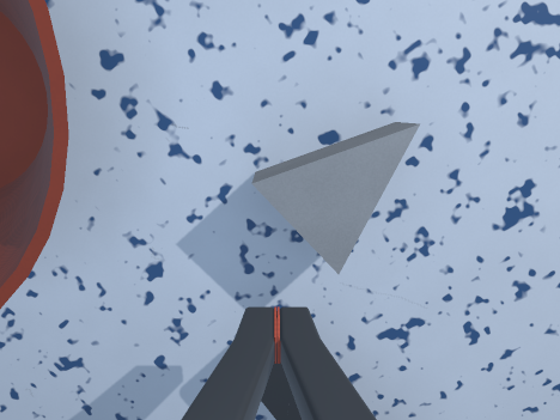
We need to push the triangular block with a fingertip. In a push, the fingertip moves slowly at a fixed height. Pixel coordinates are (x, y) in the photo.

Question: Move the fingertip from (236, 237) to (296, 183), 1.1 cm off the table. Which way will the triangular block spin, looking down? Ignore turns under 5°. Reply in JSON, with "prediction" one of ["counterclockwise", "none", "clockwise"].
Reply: {"prediction": "clockwise"}
